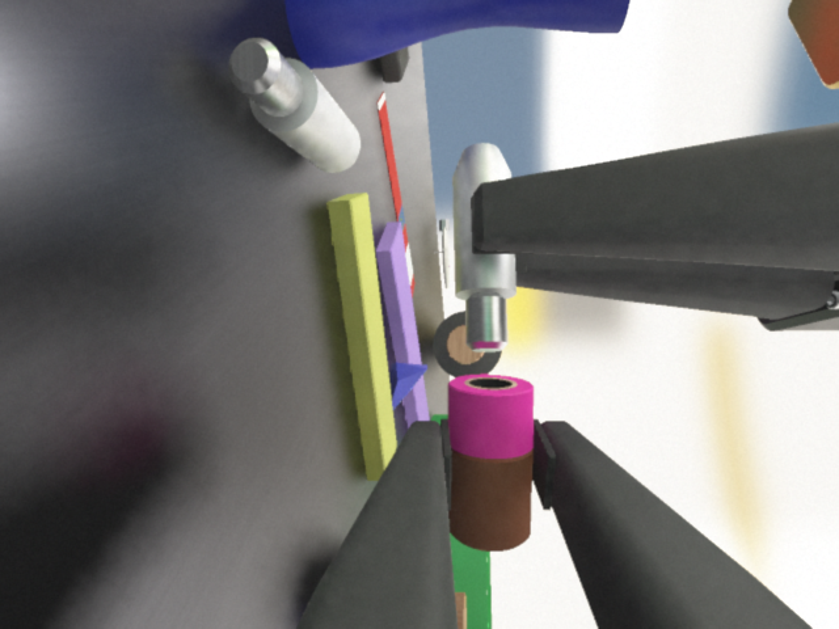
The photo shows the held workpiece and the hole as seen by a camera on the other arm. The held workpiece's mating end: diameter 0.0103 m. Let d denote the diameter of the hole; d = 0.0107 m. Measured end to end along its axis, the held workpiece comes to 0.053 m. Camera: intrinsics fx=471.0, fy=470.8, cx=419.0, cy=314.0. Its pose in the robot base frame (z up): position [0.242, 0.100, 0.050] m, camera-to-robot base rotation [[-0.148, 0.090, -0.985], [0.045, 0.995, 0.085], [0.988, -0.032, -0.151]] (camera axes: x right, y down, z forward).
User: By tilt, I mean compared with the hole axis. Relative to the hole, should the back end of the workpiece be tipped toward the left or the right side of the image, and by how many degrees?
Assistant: Toward the right side, 3 degrees
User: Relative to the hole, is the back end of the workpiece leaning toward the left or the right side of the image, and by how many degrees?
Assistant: Toward the left side, 3 degrees
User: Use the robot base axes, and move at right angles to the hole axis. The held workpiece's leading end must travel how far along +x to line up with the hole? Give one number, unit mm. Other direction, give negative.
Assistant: 0.3
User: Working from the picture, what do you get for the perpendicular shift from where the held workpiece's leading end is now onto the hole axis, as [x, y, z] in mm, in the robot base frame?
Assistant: [0.3, 0.0, 0.9]
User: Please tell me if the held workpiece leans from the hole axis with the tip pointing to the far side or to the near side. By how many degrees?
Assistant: Near side, 16°
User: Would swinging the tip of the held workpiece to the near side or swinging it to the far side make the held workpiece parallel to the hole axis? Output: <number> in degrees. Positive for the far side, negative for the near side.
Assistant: 16
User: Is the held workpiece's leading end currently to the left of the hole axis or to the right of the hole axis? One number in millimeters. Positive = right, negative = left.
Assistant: -0.9
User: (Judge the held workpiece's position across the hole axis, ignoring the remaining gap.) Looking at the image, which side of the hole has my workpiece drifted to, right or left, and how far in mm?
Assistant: Left, 0.9 mm
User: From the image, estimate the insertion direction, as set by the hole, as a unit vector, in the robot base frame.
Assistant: [0.00, 1.00, -0.05]
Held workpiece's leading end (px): [487, 350]
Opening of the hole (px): [490, 383]
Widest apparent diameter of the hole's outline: 44 px
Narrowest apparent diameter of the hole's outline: 10 px
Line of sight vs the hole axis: 77°
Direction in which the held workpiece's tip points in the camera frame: [0.01, 0.98, -0.20]
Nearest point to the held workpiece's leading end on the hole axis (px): [490, 350]
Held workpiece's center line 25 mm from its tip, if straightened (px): [488, 248]
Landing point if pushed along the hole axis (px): [486, 382]
